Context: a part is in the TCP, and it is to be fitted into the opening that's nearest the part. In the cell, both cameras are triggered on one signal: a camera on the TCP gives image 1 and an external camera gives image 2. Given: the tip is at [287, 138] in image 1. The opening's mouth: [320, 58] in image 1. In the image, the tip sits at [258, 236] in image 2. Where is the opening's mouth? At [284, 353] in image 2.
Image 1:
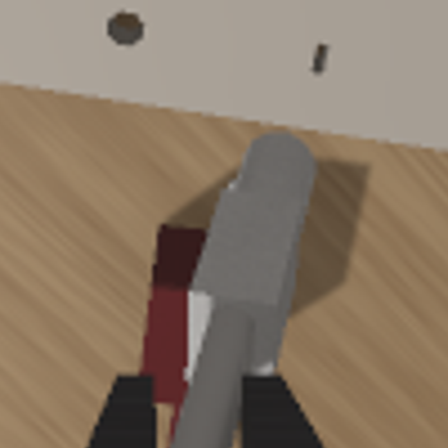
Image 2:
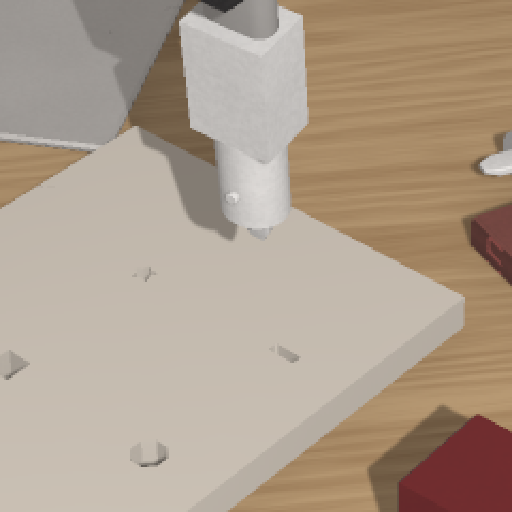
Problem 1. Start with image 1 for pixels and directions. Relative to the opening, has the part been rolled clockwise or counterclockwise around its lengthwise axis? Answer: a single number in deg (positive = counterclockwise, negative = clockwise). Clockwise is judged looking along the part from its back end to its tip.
+7

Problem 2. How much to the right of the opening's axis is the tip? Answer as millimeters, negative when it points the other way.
-4.4

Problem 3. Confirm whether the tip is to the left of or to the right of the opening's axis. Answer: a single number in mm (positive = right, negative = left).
-4.4

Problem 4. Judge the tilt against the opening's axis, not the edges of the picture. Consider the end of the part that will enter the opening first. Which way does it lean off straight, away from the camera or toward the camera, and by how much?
Toward the camera, 3°

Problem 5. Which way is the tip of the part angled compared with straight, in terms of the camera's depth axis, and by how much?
Toward the camera, 3°

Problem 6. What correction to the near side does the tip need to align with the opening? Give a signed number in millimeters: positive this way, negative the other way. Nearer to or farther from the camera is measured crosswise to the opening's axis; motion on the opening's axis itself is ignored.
-1.0

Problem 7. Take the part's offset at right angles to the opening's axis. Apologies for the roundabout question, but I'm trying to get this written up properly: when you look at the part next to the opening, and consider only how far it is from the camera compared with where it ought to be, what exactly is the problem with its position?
It's too close to the camera

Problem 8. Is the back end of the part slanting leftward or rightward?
It slants leftward.

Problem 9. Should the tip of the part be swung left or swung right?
It should be swung left.
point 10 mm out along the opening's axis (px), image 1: [322, 95]
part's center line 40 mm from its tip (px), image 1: [223, 369]
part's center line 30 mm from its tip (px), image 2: [244, 60]
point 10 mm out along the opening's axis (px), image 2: [283, 294]
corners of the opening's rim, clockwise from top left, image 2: [268, 349], [276, 343], [300, 357], [292, 363]
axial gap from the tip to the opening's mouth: 22.1 mm
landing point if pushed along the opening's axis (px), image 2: [261, 370]
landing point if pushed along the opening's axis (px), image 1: [286, 53]
